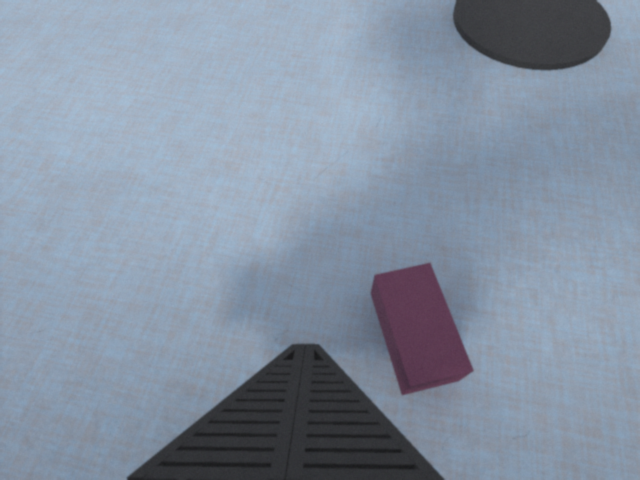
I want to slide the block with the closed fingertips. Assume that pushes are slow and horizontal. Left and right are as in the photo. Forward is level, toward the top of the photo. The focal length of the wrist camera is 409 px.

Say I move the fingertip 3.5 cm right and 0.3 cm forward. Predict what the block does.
It slides, and turns counterclockwise by about 30° (seen from above).
